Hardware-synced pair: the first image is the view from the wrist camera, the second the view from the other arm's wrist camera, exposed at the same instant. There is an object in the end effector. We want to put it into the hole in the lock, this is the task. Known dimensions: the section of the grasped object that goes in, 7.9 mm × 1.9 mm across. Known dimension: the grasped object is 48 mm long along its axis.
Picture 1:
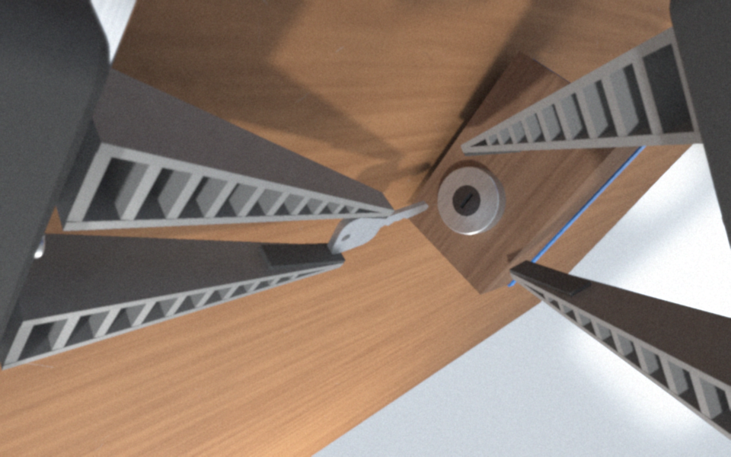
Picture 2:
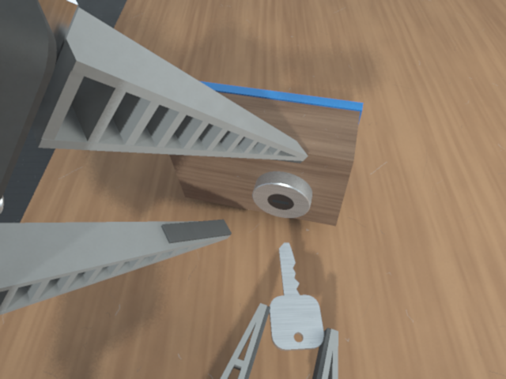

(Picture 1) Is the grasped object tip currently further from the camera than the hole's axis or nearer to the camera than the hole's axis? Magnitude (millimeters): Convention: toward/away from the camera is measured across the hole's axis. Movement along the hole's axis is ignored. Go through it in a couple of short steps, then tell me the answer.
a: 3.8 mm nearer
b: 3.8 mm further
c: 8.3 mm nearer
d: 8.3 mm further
Picture 1: tip at (426, 206), hole at (466, 200)
Picture 2: tip at (286, 243), hole at (280, 202)
Let g be the gap along the axis, d the offset away from picture 1's camera, and s the offset downward in picture 1
s ≈ 2.4 mm
In picture 1 it looks 16.5 mm out along the axis: 0.46 g + 0.89 d - 0.01 s = 16.5
In picture 2 it looks 18.8 mm out along the axis: 0.84 g + 0.37 d - 0.41 s = 18.8
Solving: g = 19.9 mm, d = 8.3 mm
=> d
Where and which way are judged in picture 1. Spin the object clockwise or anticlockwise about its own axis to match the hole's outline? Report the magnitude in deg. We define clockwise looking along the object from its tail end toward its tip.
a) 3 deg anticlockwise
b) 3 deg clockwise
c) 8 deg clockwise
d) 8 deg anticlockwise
d
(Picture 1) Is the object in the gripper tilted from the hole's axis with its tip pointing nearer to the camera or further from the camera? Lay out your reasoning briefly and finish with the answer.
Tip at (426, 206)
30 mm back along its center line: (372, 224)
If it were straight, that would be at (382, 207)
The difference has a component of 12.7 px further from the camera
At about 2.06 px/mm, that's 12.7 / 2.06 = 6.2 mm
Its tail end leans asin(6.2 / 30) = 12° that way, so its tip points nearer to the camera
=> nearer
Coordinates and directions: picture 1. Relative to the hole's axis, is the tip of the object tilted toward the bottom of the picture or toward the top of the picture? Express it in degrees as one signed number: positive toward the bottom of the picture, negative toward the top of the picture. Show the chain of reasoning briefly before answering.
Tip at (426, 206)
30 mm back along its center line: (372, 224)
If it were straight, that would be at (382, 207)
The difference has a component of 18.3 px toward the bottom of the picture
At about 2.65 px/mm, that's 18.3 / 2.65 = 6.9 mm
Its tail end leans asin(6.9 / 30) = 13° that way, so its tip points toward the top of the picture
=> -13
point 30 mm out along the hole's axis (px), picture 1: (430, 200)
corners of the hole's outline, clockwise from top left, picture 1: (470, 191), (473, 195), (462, 209), (459, 206)
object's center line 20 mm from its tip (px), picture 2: (291, 283)
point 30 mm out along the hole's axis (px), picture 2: (266, 254)
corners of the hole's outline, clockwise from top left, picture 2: (272, 199), (288, 202), (288, 204), (272, 201)
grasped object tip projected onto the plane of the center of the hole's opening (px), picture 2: (294, 209)
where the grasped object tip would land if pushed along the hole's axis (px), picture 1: (449, 206)
